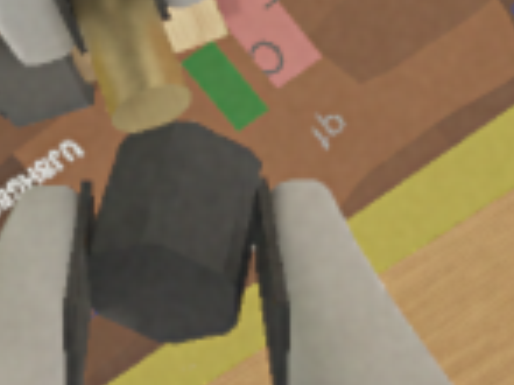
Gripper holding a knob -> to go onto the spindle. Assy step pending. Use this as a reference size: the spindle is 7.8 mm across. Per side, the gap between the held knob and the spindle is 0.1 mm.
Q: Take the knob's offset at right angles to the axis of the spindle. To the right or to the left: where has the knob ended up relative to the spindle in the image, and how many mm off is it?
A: To the right, 1.5 mm
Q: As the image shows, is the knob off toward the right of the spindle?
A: Yes
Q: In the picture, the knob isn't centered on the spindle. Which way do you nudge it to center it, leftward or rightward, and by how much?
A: Leftward, 1.5 mm
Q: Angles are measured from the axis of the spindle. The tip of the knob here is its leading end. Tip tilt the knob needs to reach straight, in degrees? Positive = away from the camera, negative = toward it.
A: -19°
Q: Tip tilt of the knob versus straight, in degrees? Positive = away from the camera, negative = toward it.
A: +19°
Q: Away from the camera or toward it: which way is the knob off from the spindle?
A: away
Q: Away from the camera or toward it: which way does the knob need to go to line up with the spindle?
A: toward
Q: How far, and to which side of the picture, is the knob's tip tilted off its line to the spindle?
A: 28° to the right
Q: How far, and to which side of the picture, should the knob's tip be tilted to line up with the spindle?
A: 28° to the left
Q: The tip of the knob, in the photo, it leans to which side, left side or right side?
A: right
